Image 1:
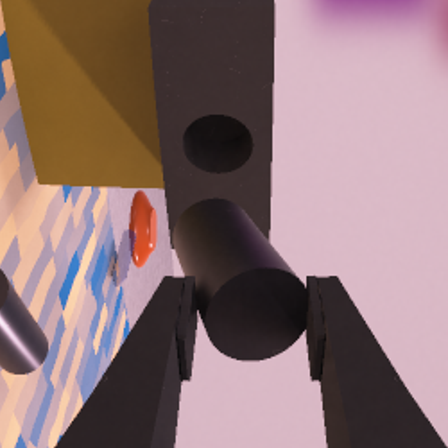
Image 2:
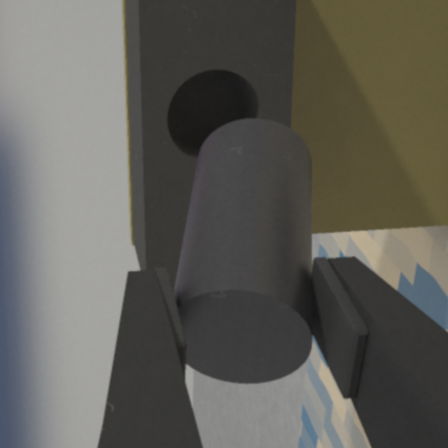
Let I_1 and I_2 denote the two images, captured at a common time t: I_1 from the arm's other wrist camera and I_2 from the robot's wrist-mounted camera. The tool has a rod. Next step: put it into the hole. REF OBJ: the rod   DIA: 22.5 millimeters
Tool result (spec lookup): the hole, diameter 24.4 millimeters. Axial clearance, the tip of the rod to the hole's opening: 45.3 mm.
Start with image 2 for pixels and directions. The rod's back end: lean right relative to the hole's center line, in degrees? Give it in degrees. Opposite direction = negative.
-14
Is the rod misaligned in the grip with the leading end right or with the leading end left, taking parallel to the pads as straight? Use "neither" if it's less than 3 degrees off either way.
Right
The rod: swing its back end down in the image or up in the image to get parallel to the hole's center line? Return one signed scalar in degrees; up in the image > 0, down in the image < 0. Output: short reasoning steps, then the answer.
Leading end at (253, 165)
30 mm back along its center line: (244, 269)
If it were straight, that would be at (297, 216)
The difference has a component of 59.5 px down in the image
At about 5.52 px/mm, that's 59.5 / 5.52 = 10.8 mm
Its back end leans asin(10.8 / 30) = 21° that way, so its leading end points up in the image
So: 21
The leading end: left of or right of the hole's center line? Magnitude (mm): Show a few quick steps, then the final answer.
Leading end at (253, 165), hole at (214, 117)
Gap along the axis ≈ 45.3 mm
Pushed straight in, it lands at (211, 116)
Its miss has a component of 2.8 px left
Scale that way ≈ 3.87 px/mm
Offset = 2.8 / 3.87 = 0.7 mm
So: Left, 0.7 mm
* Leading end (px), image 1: (213, 236)
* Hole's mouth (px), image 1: (217, 144)
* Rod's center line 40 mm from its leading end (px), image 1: (251, 303)
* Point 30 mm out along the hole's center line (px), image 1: (213, 200)
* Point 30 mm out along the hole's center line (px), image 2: (240, 147)
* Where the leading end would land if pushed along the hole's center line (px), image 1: (219, 145)
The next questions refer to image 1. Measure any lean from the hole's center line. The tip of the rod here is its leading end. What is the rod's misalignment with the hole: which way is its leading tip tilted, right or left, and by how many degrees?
Left, 13 degrees
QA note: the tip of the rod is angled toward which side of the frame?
Left
